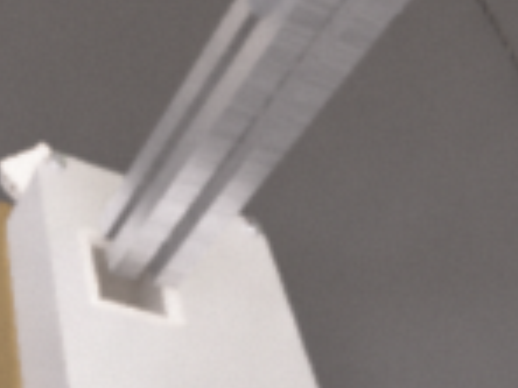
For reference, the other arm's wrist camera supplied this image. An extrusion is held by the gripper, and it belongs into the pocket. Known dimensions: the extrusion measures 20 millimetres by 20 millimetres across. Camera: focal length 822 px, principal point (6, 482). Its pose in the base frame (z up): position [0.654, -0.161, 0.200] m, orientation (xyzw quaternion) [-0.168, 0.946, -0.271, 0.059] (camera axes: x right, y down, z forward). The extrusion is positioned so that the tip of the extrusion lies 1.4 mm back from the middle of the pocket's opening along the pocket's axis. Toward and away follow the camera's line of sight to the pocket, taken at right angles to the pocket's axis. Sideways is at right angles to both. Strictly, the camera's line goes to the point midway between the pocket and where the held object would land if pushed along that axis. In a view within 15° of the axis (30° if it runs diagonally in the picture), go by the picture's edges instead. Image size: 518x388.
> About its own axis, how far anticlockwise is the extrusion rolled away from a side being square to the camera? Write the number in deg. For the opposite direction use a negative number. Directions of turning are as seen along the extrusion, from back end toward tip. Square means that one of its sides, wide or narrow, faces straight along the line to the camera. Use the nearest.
34
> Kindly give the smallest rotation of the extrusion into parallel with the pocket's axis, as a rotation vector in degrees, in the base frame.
[2, -1, 1]
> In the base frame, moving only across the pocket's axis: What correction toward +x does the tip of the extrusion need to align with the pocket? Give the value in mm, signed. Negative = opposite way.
-1.6
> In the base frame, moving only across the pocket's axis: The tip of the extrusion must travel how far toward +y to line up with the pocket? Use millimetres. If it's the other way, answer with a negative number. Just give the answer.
7.7
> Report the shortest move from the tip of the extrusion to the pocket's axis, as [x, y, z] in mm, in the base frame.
[-1.6, 7.7, 0.8]
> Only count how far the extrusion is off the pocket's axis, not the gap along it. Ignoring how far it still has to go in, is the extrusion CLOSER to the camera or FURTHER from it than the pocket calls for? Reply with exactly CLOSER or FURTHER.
FURTHER
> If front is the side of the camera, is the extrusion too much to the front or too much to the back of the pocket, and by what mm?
Too much to the back, 7.5 mm.
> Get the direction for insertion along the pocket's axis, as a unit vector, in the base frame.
[0.38, 0.17, -0.91]
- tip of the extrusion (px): (137, 254)
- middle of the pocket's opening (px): (133, 276)
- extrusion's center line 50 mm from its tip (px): (251, 92)
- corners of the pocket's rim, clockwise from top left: (93, 238), (159, 258), (173, 314), (104, 295)
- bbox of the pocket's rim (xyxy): [93, 238, 173, 314]
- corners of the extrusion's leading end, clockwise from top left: (99, 218), (162, 235), (176, 289), (110, 274)
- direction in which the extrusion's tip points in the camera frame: [-0.37, 0.49, 0.79]
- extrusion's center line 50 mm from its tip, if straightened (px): (254, 89)
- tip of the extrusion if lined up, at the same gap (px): (135, 272)
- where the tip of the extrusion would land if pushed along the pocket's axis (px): (134, 257)
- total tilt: 3°
